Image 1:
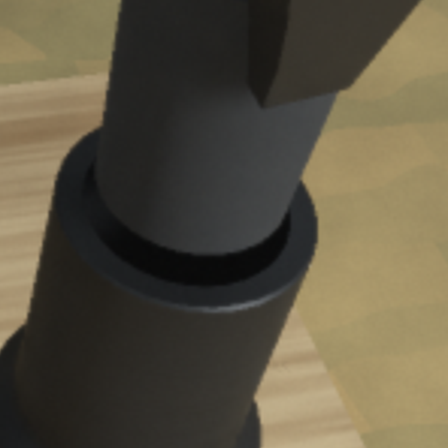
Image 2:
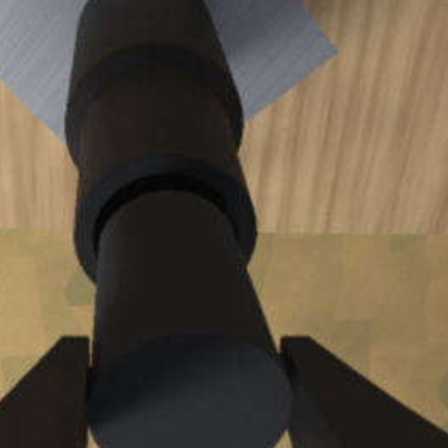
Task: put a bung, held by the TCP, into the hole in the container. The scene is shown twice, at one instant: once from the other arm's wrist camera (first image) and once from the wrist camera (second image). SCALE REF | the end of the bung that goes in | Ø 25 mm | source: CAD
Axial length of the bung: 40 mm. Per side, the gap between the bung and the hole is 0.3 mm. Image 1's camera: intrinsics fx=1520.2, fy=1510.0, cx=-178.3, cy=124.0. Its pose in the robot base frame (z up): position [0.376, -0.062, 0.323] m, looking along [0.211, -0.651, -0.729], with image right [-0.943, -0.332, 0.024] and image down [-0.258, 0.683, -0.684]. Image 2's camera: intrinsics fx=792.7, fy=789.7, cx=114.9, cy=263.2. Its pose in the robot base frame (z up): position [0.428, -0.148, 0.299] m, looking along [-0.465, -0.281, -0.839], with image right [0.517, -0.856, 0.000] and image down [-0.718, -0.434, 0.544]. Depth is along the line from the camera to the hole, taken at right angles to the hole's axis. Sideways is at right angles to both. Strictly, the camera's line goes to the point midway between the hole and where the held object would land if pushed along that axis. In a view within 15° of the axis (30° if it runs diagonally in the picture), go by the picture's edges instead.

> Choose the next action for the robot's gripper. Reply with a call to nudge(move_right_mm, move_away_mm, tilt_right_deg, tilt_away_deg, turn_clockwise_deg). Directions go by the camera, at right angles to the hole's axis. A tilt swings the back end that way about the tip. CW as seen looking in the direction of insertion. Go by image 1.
nudge(0.3, 0.2, 1, -1, 0)
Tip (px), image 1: (190, 181)
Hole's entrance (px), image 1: (185, 204)
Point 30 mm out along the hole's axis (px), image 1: (240, 29)
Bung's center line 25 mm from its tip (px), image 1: (234, 29)
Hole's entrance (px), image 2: (165, 238)
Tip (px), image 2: (166, 250)
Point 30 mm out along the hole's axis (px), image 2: (176, 345)
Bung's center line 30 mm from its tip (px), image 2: (182, 364)
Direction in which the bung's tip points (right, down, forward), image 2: [-0.02, -0.54, 0.84]
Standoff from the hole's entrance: 4.5 mm
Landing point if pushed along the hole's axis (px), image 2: (165, 237)
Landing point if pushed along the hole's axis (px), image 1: (183, 204)
